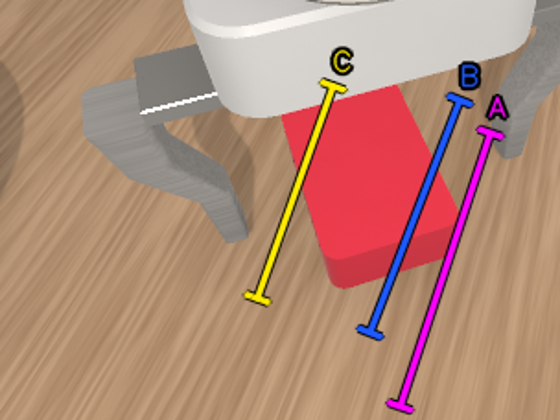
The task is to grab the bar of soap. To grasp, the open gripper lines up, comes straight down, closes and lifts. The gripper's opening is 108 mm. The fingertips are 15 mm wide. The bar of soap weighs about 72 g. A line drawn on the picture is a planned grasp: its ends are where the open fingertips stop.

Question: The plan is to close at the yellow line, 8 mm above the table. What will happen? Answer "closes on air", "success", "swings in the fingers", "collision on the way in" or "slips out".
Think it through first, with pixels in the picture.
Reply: Open fingertips: (257, 298) and (333, 86)
Way in: clear.
The fingers overlap it by 15 mm from their tips.
They meet a corner or a slope.
That's too steep for friction to hold.
Answer: slips out
